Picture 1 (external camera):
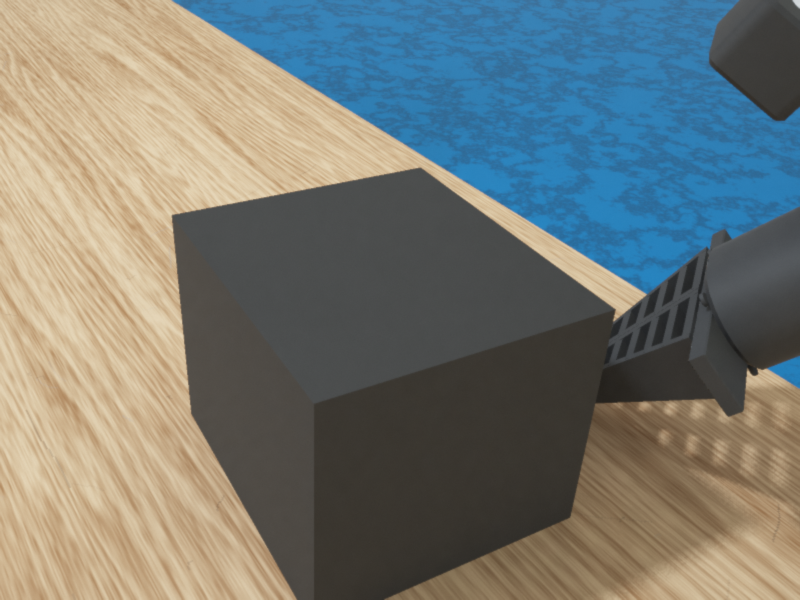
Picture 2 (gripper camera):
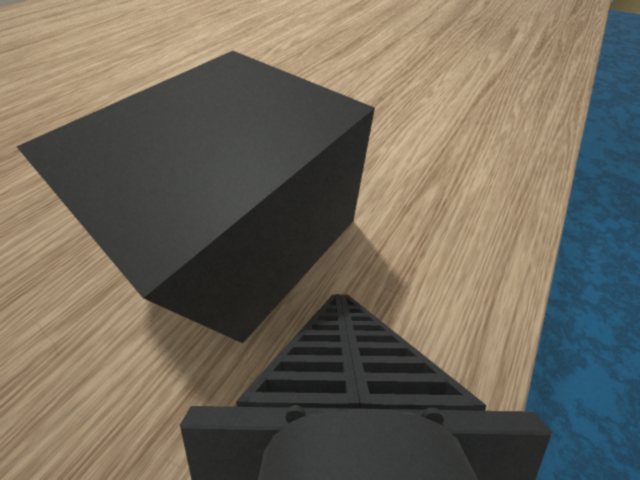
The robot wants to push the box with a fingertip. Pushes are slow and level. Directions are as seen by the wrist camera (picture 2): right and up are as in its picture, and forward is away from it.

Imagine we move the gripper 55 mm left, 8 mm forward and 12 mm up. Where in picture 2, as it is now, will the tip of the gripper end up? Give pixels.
(254, 276)

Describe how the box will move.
It slides, and turns clockwise by about 15° (seen from above).

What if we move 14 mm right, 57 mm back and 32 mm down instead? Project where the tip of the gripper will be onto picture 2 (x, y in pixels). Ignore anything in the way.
(392, 423)

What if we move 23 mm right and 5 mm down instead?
(377, 306)
